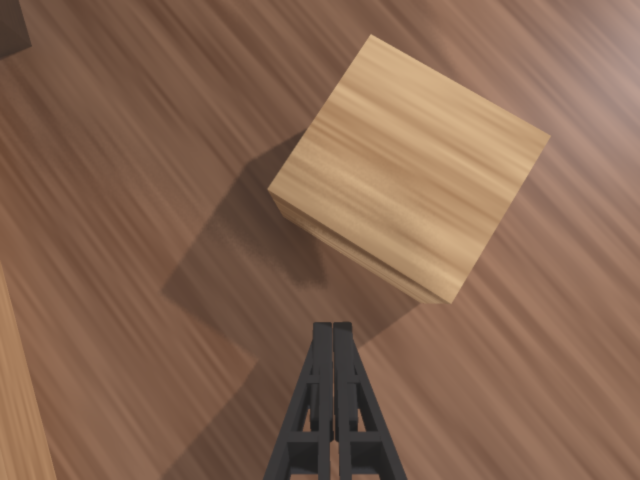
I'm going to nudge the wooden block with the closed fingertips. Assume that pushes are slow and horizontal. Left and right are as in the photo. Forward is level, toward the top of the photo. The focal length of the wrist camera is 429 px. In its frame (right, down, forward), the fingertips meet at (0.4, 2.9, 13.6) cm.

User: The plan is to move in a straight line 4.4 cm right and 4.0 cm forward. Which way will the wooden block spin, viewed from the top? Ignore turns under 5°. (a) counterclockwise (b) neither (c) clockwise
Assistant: a
